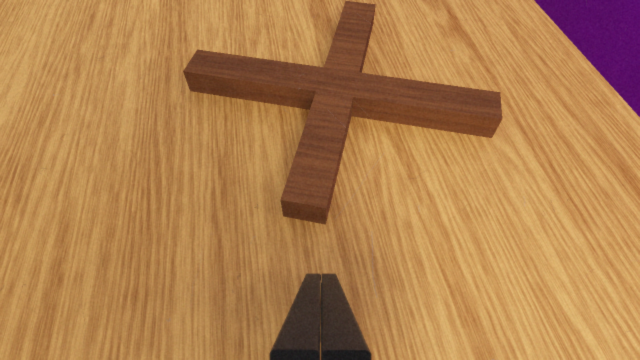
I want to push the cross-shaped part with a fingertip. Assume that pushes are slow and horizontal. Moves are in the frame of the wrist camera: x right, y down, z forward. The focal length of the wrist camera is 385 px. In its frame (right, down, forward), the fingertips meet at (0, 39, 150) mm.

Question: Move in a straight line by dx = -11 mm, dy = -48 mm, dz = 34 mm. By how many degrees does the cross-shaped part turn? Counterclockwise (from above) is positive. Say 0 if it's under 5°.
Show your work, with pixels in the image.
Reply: The push goes from (321, 280) to (298, 161).
In the image, it goes mostly up.
The center of mass is at (337, 91).
The push's line passes left of the center of mass.
Pushing up, left of the center of mass, turns it clockwise.
Answer: -7

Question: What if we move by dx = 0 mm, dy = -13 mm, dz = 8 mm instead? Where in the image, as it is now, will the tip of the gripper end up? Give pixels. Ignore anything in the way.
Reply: (320, 244)

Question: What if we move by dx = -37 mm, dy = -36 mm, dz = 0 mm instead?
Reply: (225, 187)
